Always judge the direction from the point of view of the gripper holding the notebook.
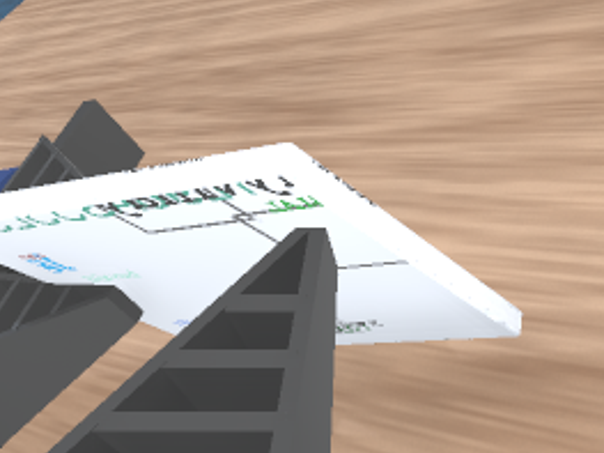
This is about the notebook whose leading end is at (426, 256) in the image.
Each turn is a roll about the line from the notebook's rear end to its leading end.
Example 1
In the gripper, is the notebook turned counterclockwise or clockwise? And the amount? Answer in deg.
clockwise, 17 deg

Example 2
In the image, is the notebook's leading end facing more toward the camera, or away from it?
toward
